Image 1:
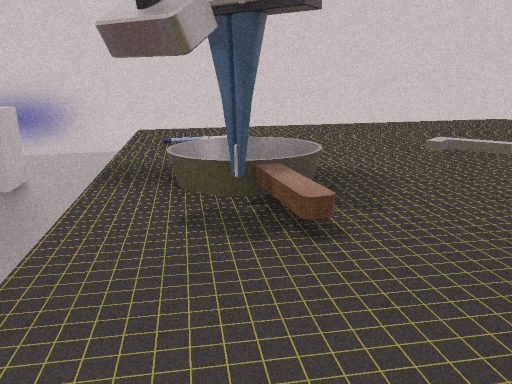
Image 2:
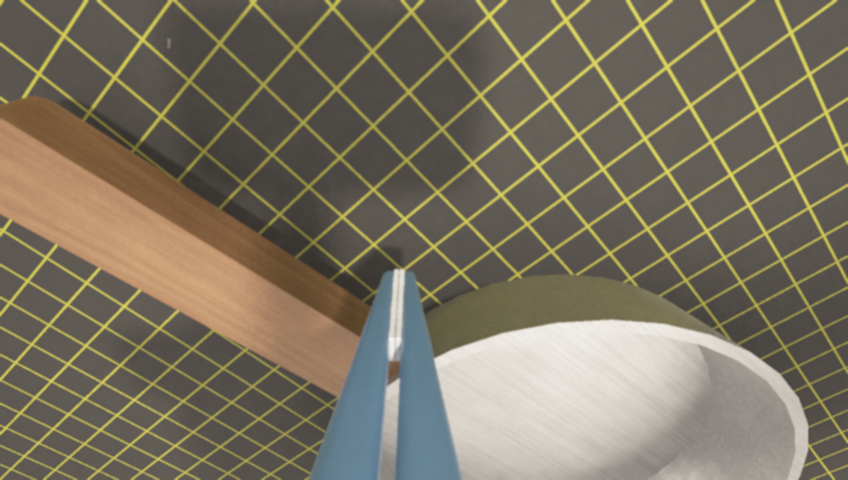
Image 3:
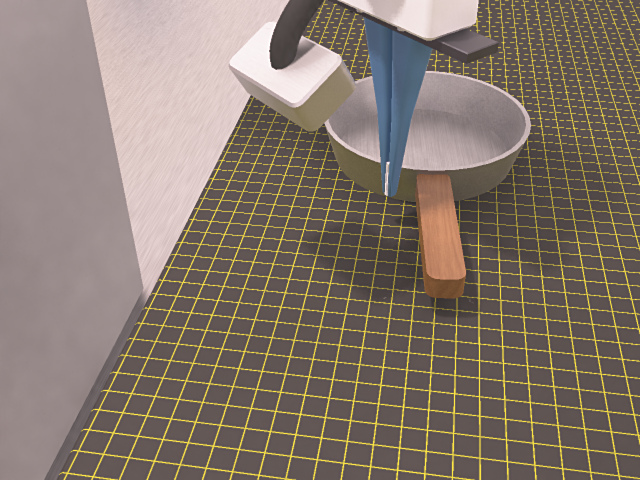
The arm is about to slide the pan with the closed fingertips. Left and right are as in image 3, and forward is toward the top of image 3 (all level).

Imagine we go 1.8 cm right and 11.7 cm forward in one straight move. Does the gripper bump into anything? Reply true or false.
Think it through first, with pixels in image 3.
Path of the gripper's tip: (389, 193) to (401, 108)
Height above the table: 2.4 cm to 2.4 cm
After 1.6 cm, a finger hits the pan at (390, 142).
Answer: true
